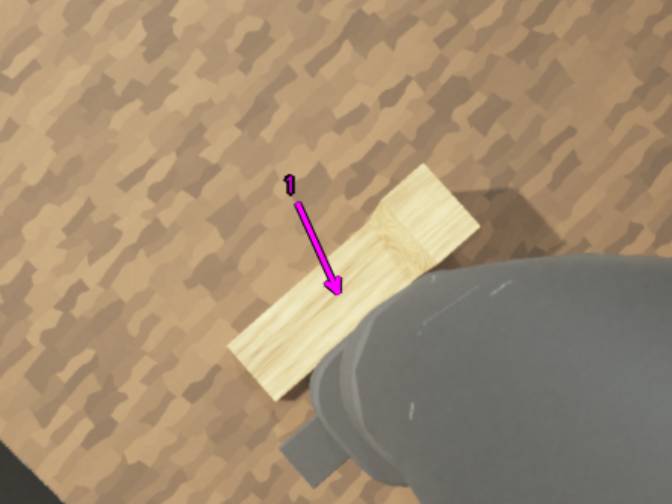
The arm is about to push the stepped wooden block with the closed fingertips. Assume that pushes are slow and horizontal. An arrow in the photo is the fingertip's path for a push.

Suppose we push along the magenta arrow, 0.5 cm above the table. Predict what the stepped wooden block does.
It slides, and turns counterclockwise by about 25° (seen from above).
